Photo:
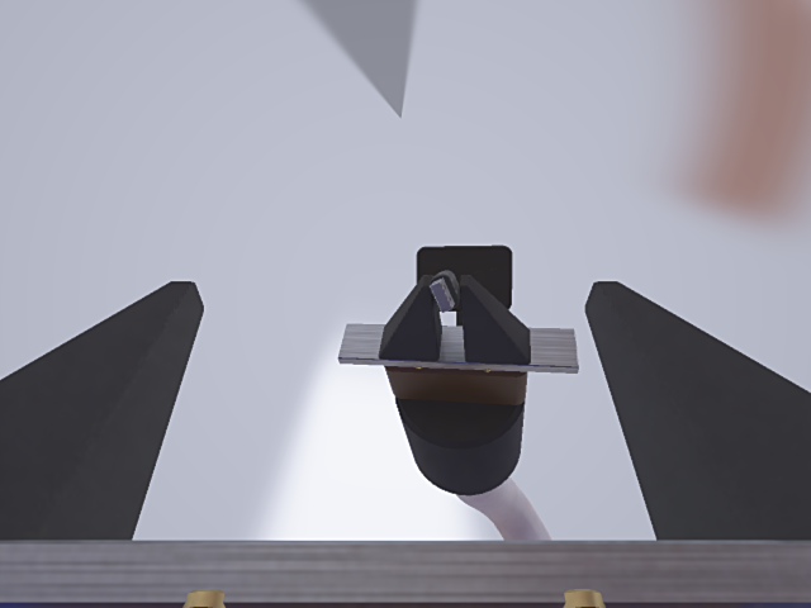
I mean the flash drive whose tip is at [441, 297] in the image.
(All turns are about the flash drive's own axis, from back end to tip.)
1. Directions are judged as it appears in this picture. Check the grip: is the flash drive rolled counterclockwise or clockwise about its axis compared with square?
counterclockwise
